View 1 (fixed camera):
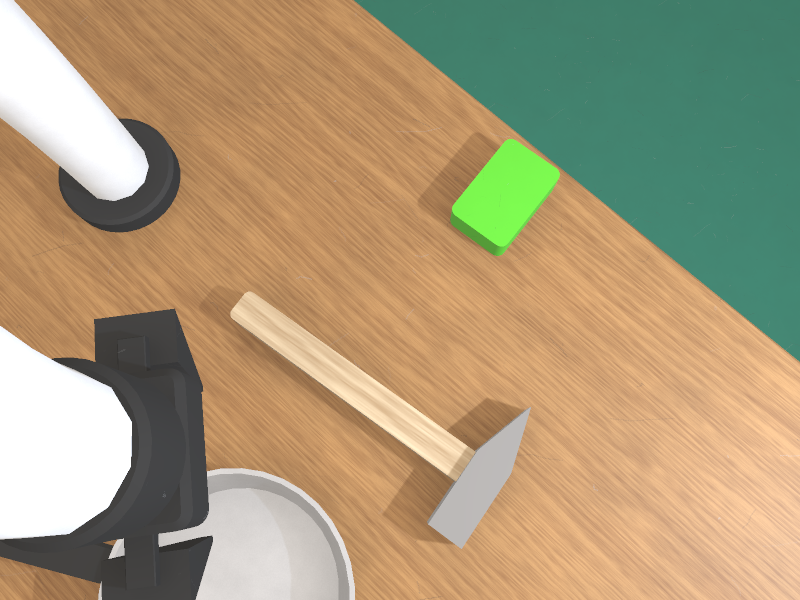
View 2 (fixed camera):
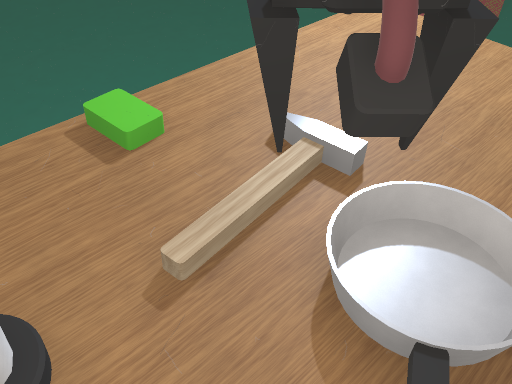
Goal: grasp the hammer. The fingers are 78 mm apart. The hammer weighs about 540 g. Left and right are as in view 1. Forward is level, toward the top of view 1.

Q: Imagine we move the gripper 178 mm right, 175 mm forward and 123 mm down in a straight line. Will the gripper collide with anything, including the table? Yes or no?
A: Yes
